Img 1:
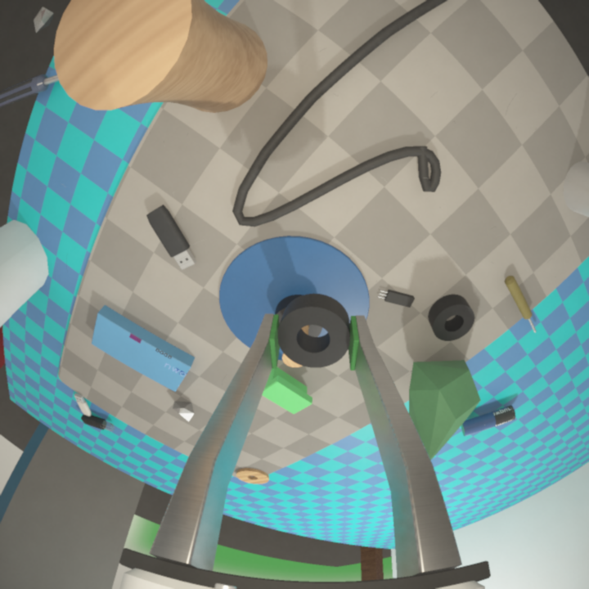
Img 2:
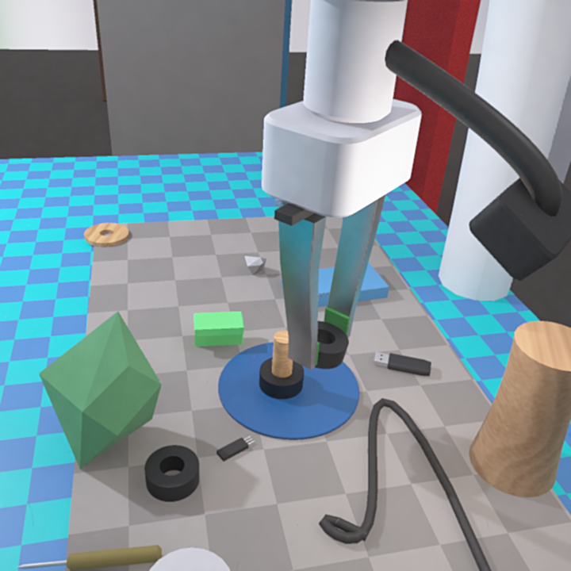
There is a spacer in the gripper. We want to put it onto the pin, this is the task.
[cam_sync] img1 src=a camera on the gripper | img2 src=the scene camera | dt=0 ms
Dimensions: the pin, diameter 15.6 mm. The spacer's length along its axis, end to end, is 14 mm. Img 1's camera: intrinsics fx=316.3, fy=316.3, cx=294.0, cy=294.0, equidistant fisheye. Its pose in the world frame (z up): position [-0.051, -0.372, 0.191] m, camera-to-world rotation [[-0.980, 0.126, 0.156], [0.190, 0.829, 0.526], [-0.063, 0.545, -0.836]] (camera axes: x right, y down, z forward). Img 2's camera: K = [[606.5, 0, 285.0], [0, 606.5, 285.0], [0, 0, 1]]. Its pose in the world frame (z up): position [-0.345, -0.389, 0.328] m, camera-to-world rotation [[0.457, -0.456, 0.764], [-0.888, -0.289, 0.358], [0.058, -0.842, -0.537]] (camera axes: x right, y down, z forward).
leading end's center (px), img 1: [315, 323]
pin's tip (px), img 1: [294, 358]
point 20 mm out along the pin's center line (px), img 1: [292, 382]
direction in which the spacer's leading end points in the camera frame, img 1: [0.14, -0.44, 0.89]
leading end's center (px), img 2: [319, 352]
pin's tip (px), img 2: [284, 336]
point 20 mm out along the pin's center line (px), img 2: [285, 315]
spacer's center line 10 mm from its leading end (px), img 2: [322, 341]
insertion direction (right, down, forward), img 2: [-0.06, 0.84, 0.54]
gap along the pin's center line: 13 mm
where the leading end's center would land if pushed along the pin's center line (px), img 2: [317, 367]
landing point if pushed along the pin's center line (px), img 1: [316, 308]

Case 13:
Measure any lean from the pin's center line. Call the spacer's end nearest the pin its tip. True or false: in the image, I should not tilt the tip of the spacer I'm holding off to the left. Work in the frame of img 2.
True

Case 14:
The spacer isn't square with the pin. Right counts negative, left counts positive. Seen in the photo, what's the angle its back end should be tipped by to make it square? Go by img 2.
8°

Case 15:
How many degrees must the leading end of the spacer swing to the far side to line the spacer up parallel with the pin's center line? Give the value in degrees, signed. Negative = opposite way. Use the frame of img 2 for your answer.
0

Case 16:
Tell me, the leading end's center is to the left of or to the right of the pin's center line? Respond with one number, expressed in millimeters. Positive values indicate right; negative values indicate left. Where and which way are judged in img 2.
+26

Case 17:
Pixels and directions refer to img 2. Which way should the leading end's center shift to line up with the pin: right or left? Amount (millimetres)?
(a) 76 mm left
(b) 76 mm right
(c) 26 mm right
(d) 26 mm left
d

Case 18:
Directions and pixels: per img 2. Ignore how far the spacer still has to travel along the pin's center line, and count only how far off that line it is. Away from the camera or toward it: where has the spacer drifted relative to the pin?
Toward it

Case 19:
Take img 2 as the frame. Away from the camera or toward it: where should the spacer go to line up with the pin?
Away from it

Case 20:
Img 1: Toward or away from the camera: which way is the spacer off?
Toward the camera

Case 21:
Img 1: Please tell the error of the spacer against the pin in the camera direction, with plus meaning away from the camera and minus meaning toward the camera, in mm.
-39 mm
